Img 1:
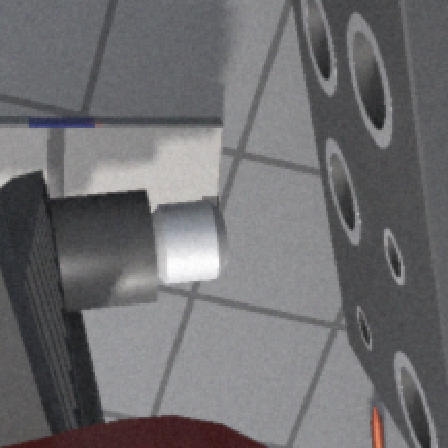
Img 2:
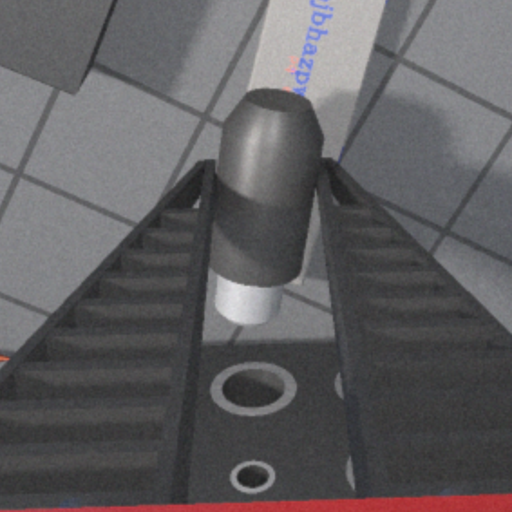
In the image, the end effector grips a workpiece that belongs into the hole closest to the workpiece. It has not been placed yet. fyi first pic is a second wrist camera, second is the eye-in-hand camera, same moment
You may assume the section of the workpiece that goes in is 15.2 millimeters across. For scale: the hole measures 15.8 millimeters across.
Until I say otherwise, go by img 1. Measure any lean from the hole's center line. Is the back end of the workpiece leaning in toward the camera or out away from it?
toward

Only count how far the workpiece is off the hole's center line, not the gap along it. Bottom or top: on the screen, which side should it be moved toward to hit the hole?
top

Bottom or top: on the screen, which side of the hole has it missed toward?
bottom

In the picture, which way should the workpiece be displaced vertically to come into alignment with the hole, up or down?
Up

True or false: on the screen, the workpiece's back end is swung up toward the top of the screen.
True

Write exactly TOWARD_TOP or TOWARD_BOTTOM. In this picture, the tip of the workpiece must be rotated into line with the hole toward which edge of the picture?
TOWARD_TOP

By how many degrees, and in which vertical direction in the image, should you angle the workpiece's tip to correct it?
8° up

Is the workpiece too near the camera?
Yes
